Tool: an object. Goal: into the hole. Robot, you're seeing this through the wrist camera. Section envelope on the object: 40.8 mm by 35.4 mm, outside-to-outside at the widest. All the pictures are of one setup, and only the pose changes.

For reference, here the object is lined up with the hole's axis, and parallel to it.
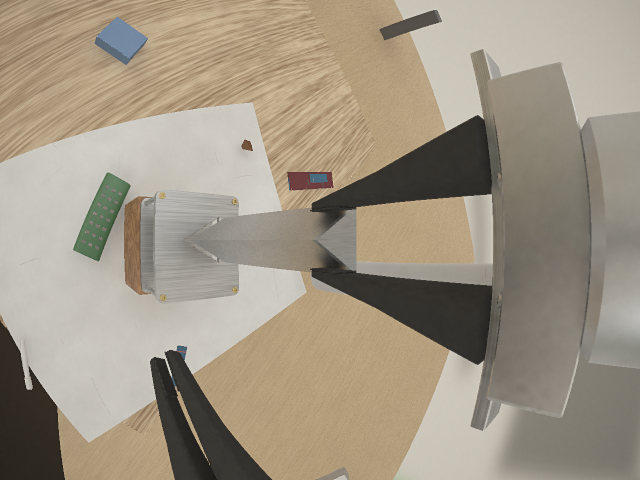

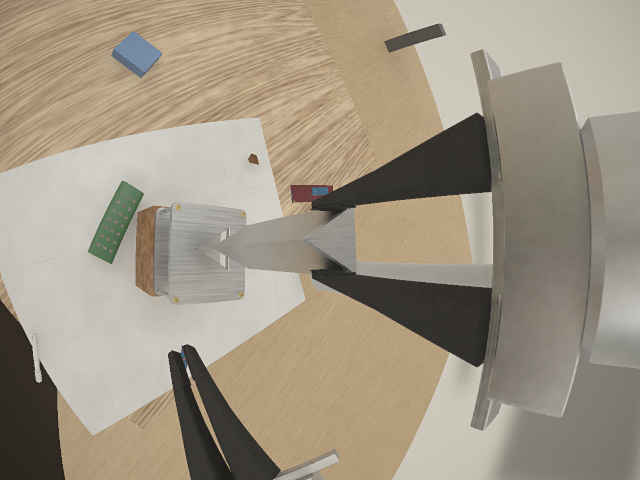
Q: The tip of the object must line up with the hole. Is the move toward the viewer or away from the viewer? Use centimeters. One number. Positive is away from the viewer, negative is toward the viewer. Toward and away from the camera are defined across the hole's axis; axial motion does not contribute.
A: -0.13

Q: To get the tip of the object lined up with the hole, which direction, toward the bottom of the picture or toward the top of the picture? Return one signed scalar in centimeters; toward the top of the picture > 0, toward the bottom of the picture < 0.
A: -0.21

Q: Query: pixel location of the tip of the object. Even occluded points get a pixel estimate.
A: (235, 247)

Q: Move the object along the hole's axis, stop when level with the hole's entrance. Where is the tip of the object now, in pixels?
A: (219, 246)

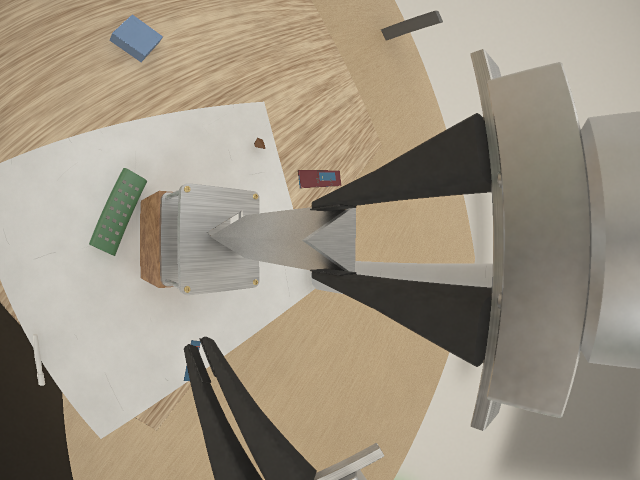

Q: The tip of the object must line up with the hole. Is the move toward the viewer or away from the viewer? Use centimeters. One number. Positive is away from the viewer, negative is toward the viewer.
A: 0.08

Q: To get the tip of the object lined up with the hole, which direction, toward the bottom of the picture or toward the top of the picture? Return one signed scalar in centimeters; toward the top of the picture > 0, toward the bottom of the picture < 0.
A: 0.33

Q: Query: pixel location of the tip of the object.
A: (233, 236)

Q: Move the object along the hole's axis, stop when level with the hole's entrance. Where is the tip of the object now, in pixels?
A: (230, 236)
